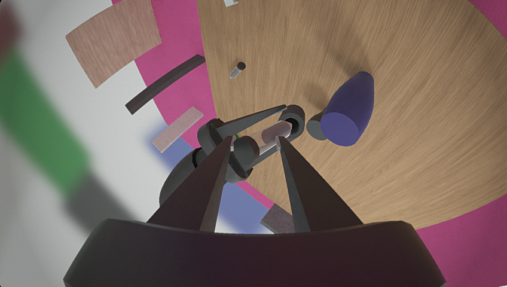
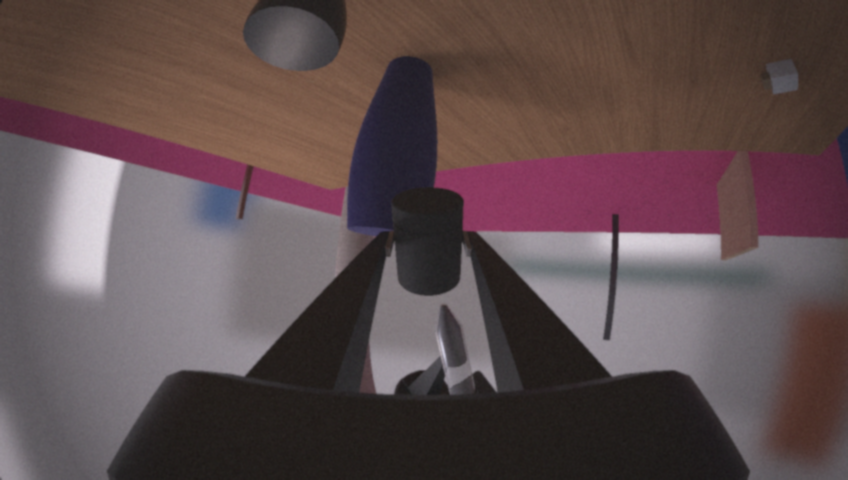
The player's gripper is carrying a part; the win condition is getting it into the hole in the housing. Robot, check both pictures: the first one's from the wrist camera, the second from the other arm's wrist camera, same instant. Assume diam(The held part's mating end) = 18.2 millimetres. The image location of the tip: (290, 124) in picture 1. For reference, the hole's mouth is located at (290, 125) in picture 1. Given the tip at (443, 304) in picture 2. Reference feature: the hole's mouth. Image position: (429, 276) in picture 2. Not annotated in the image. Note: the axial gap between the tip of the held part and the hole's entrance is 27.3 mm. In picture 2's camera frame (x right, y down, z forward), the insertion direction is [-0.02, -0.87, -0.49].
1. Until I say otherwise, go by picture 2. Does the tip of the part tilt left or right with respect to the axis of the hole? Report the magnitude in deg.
Left, 12°
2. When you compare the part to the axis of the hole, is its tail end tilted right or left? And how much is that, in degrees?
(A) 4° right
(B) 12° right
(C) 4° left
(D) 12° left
B
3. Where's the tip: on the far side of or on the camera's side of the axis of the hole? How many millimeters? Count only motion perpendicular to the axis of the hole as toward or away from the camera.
Far side, 7.0 mm
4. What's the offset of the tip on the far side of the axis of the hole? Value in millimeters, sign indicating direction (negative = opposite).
+7.0
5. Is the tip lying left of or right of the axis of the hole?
Right
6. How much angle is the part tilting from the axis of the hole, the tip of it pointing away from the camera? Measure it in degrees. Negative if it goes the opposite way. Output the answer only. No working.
+19
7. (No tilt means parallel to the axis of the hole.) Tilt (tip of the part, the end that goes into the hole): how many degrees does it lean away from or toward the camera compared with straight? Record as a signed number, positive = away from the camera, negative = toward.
19°
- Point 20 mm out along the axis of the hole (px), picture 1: (289, 131)
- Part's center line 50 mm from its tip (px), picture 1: (263, 140)
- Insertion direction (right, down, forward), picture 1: [0.26, -0.42, 0.87]
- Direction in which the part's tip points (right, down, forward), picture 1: [0.61, -0.34, 0.72]
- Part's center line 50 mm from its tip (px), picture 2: (457, 369)
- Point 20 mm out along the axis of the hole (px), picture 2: (429, 303)
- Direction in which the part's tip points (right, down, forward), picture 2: [-0.22, -0.96, -0.18]
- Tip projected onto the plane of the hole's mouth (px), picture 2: (443, 269)
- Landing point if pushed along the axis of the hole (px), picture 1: (292, 117)
